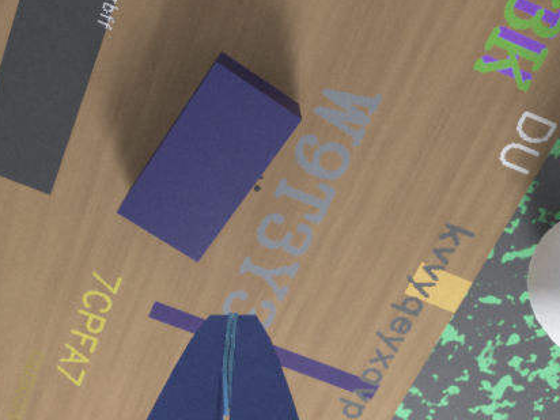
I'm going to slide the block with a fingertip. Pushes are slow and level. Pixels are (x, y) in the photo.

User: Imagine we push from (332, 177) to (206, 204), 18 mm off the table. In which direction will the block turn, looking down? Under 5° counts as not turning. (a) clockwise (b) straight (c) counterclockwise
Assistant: a
